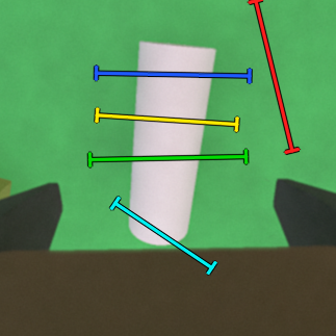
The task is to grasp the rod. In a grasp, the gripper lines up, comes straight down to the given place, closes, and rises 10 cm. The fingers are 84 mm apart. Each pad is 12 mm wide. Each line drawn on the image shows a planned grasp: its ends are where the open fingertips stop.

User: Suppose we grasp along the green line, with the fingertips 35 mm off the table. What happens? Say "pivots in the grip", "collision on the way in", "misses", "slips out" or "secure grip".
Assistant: slips out
